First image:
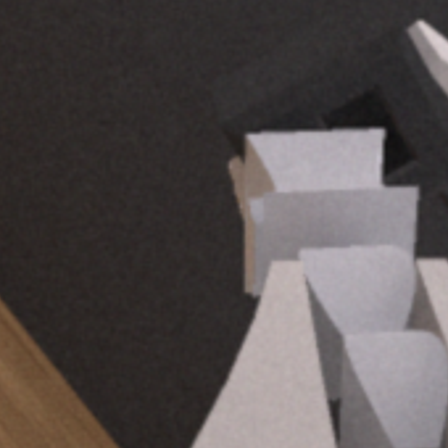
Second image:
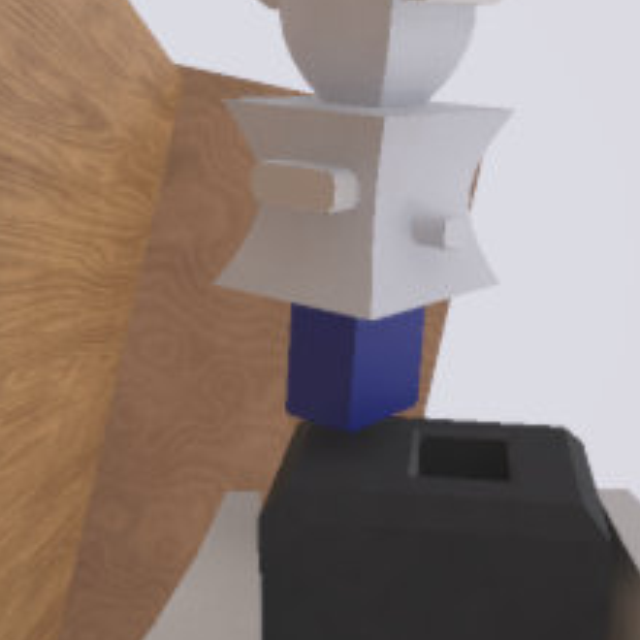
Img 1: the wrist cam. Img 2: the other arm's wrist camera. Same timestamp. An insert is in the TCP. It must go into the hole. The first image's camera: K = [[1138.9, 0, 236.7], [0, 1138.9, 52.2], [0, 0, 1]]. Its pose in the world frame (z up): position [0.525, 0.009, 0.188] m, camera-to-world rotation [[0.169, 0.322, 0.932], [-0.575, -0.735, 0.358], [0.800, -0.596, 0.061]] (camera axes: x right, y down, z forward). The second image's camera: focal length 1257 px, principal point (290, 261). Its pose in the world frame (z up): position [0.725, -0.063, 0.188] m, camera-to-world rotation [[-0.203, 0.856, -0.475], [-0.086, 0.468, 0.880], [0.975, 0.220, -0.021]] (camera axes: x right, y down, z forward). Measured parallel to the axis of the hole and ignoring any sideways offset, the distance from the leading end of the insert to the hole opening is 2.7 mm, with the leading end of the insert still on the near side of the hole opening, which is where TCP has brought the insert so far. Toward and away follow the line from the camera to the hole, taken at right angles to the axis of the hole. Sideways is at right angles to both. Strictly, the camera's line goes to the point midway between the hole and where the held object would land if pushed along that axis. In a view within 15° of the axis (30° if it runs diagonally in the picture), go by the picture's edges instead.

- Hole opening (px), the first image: (369, 140)
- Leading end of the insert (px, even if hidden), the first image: (297, 172)
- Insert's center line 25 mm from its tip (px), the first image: (330, 260)
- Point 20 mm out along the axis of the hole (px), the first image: (399, 205)
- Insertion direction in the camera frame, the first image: [-0.08, -0.33, 0.94]
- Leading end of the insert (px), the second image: (352, 410)
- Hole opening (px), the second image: (463, 452)
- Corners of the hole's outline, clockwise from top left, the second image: (420, 428), (507, 433), (512, 479), (416, 473)
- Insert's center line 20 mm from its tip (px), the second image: (366, 204)
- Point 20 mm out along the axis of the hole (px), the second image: (474, 241)
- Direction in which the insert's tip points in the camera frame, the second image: [-0.05, 0.98, 0.19]
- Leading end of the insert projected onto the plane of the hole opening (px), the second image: (351, 437)
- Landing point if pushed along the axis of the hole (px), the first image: (294, 164)
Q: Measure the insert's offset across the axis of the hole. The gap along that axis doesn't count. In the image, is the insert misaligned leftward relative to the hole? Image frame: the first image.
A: Yes
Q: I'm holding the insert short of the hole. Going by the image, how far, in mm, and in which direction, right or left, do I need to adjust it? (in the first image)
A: 11 mm, right
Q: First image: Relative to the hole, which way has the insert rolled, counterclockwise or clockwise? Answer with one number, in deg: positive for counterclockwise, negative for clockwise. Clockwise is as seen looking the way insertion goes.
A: -30
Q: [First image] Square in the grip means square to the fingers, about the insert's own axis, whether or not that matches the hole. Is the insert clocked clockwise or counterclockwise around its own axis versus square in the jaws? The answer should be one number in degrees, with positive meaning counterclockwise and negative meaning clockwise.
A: 0
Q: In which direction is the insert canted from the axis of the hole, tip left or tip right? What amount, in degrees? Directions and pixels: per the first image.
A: 2° left
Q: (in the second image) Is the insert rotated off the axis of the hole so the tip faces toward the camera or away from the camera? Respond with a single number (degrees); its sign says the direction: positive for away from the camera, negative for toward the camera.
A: 0
